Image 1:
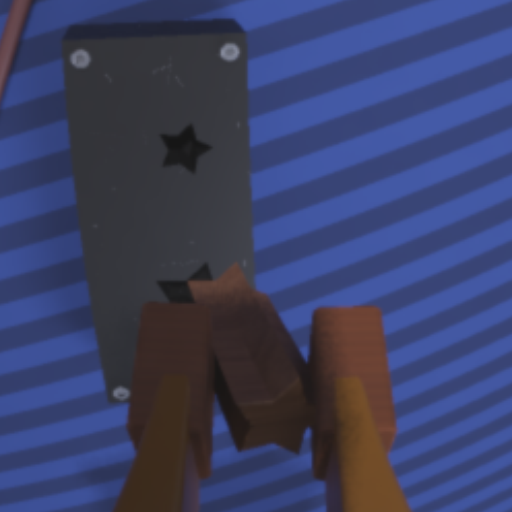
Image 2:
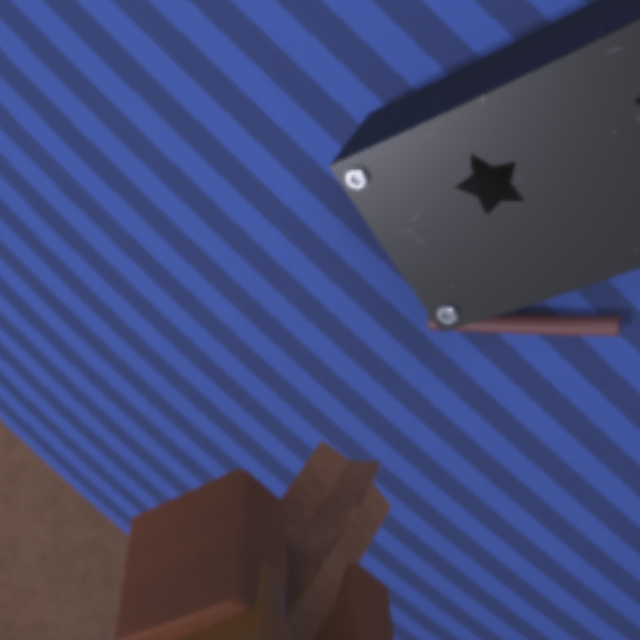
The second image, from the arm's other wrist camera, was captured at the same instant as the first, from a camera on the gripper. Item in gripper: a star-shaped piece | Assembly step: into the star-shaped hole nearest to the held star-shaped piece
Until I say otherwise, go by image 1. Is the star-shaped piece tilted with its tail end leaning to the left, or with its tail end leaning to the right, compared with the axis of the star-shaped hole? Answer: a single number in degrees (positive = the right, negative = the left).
5
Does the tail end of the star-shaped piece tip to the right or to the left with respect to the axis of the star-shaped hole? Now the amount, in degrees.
5 degrees right
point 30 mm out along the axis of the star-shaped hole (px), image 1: (192, 185)
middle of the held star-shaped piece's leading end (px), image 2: (347, 477)
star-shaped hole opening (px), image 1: (184, 149)
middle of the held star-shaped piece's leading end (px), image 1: (223, 298)
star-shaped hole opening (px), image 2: (490, 184)
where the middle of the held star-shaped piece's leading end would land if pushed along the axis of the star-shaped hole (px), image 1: (184, 146)
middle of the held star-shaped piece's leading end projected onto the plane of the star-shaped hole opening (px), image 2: (487, 185)
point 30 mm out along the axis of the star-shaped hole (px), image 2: (457, 259)
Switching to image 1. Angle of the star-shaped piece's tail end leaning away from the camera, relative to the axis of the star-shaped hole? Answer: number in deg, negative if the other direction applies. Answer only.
1
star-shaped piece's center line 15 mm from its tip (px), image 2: (304, 544)
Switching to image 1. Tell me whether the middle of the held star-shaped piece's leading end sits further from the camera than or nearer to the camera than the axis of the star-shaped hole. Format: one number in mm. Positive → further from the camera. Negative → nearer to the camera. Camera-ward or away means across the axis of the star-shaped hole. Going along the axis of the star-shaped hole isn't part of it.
-0.8
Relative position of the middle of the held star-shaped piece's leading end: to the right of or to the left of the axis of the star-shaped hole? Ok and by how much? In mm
0.3 mm right
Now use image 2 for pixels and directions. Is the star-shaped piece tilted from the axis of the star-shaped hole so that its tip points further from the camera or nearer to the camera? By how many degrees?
3 degrees further
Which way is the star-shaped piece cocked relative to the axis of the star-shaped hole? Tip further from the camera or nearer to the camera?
further
